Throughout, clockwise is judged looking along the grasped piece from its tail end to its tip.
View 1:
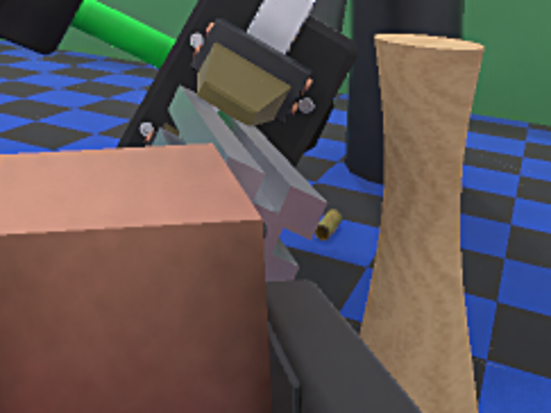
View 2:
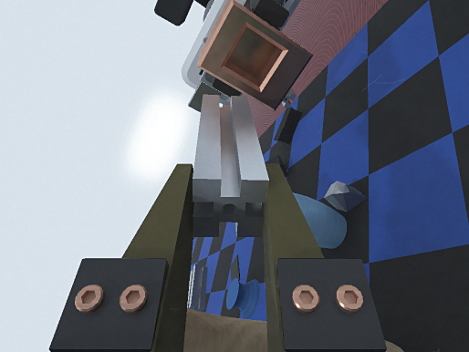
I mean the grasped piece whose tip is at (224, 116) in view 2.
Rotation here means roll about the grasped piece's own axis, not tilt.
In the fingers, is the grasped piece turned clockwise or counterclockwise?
clockwise
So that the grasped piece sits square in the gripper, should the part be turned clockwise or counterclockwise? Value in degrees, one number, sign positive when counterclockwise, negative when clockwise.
4.0
